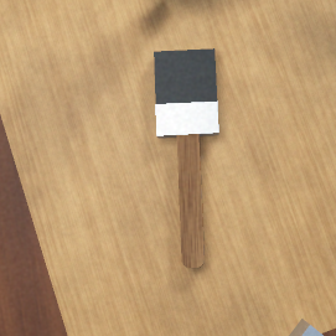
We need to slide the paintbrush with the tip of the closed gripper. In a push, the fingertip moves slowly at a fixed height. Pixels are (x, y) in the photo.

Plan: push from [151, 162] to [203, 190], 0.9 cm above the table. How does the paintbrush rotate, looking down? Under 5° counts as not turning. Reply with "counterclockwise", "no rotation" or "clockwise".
counterclockwise
